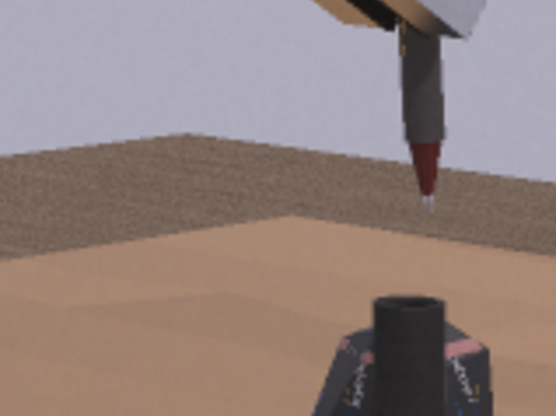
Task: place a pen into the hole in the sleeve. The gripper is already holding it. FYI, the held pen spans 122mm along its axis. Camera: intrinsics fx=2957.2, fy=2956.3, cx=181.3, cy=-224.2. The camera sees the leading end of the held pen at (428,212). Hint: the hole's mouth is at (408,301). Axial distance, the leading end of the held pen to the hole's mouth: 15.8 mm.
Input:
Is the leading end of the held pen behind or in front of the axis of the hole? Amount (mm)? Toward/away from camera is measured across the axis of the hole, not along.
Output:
Hard to tell from this view: somewhere between 7 mm in front and 8 mm behind. A closer look or another angle would help.
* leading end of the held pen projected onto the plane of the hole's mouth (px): (428,297)
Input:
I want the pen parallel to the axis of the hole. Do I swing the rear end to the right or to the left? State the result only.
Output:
right
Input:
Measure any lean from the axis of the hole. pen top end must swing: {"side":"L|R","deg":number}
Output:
{"side":"R","deg":3}
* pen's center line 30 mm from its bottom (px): (420,51)
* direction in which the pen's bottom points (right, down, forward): [0.05, 1.00, 0.02]
